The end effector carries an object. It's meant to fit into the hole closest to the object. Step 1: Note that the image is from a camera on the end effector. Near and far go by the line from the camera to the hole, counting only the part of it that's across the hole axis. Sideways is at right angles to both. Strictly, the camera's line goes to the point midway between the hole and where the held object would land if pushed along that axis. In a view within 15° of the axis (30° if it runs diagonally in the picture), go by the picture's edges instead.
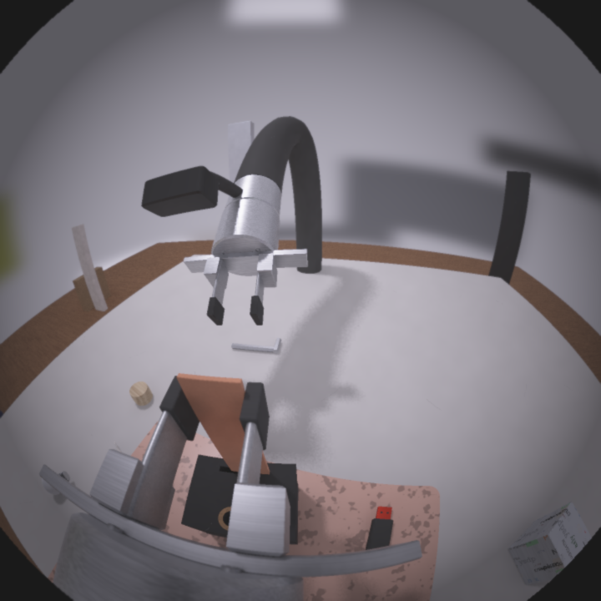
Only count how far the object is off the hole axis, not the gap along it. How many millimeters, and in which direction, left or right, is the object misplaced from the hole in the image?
6.7 mm, right
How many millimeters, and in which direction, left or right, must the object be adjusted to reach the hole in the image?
6.7 mm, left
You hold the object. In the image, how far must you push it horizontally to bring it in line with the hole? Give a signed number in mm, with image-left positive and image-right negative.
+6.7 mm
